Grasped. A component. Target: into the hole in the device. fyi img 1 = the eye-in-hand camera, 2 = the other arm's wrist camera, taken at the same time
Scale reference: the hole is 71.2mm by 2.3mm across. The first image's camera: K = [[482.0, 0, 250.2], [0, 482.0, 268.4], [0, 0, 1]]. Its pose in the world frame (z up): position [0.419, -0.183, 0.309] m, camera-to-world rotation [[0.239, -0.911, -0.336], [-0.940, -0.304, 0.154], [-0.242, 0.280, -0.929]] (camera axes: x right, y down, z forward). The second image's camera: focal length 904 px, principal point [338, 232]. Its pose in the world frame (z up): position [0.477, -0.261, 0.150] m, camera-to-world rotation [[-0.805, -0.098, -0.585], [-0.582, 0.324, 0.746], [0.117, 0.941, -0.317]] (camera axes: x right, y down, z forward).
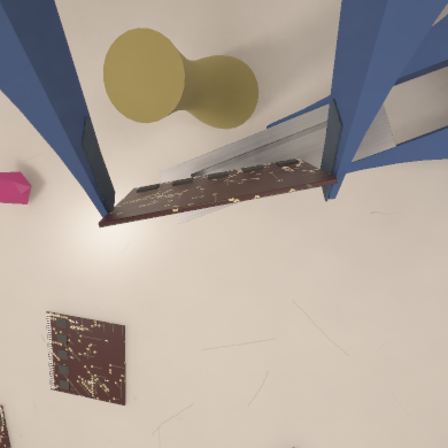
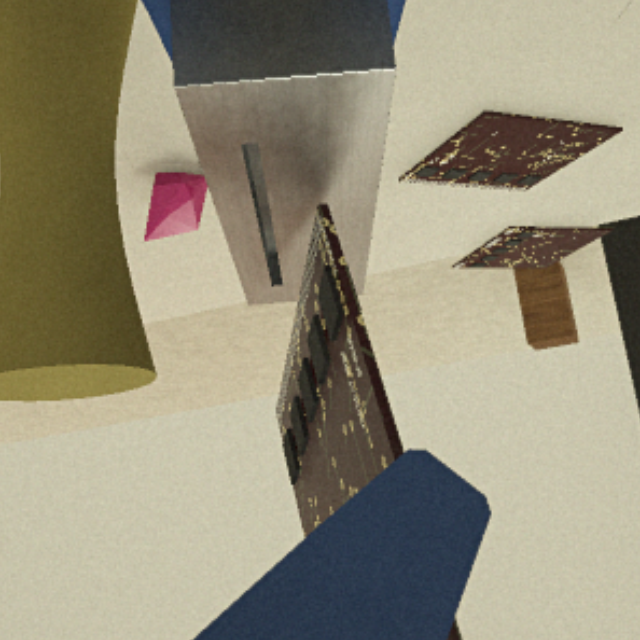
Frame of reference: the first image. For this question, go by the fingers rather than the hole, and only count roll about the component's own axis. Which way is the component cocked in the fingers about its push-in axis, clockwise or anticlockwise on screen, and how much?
anticlockwise, 6°

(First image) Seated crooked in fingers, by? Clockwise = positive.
-6°

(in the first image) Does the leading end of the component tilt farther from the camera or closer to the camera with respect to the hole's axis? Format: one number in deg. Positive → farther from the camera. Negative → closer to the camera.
+18

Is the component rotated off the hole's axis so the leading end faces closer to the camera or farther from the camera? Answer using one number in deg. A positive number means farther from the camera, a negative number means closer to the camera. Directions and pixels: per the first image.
+18

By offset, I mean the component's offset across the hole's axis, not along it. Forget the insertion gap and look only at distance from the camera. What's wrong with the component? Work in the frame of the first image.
Too far from the camera.

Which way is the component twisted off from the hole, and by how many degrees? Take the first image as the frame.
Clockwise, 11°

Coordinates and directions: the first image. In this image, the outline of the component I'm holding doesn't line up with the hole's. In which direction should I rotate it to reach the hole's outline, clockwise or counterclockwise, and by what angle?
Counterclockwise, 11°.
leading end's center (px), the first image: [216, 174]
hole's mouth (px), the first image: [262, 149]
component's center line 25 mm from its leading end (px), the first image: [217, 182]
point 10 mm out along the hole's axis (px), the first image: [256, 149]
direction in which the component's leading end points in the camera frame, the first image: [-0.08, -0.31, 0.95]
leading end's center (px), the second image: [297, 323]
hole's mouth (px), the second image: [266, 230]
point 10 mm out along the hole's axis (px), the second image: [271, 287]
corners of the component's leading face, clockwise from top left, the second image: [316, 209], [326, 208], [283, 406], [276, 407]
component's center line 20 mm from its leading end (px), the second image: [322, 420]
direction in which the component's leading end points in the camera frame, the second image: [-0.24, -0.79, 0.57]
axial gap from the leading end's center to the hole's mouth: 12 mm
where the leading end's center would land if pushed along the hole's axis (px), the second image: [291, 261]
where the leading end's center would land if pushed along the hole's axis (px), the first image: [225, 172]
